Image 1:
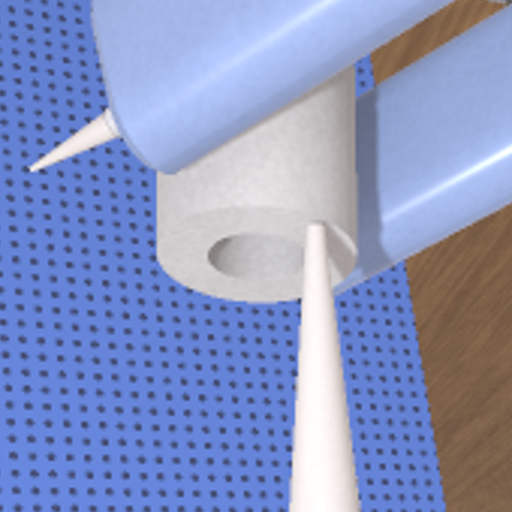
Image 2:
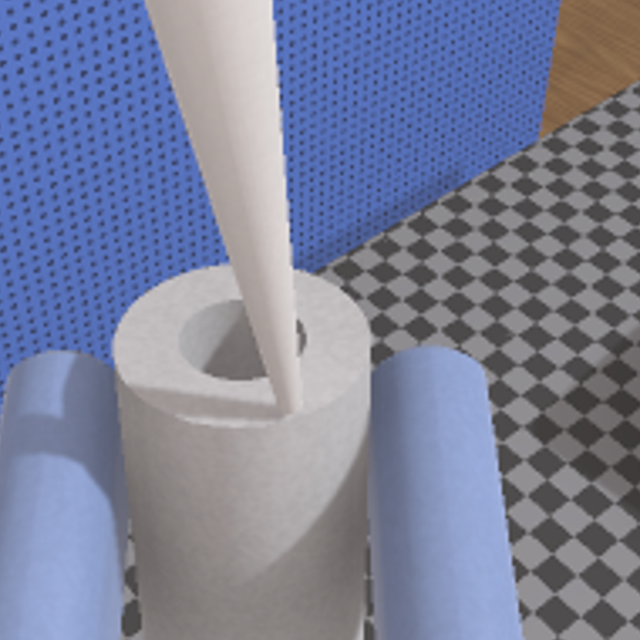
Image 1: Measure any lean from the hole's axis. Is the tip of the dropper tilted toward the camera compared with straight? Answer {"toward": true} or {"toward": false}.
{"toward": true}

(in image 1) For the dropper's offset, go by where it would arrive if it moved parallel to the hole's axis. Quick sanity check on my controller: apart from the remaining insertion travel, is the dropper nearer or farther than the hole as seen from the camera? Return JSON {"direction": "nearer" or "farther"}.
{"direction": "nearer"}

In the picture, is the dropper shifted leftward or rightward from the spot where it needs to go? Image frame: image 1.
It's shifted rightward.

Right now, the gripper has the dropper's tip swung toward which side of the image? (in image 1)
Left

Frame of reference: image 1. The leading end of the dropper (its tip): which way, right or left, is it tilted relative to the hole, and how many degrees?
Left, 2°

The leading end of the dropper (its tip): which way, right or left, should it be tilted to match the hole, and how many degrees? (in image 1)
Right, 2°
